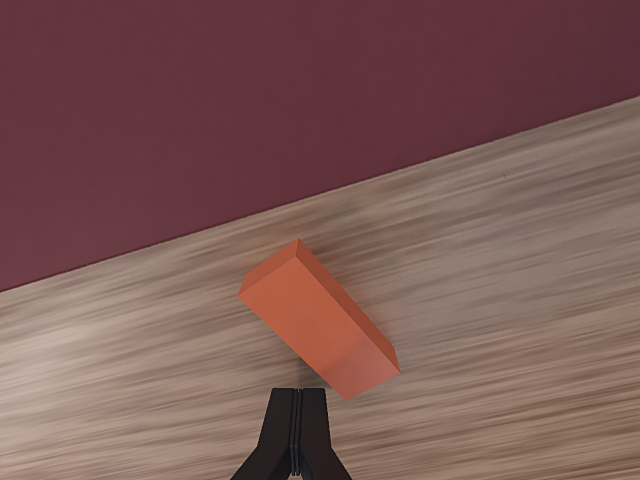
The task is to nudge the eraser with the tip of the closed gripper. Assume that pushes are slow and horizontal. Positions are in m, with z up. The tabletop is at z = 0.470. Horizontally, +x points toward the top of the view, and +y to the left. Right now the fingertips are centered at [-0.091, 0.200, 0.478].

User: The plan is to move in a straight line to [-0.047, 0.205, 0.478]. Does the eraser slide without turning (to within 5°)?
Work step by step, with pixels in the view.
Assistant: The push goes from [299, 402] to [282, 314].
In the view, it goes mostly up.
The center of mass is at [323, 324].
The push's line passes left of the center of mass.
Pushing up, left of the center of mass, turns it clockwise.
Answer: No

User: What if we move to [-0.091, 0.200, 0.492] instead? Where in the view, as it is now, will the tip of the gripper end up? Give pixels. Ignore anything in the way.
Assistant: [296, 435]

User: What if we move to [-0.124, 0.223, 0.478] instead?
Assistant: [249, 454]

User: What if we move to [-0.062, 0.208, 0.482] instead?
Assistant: [273, 356]
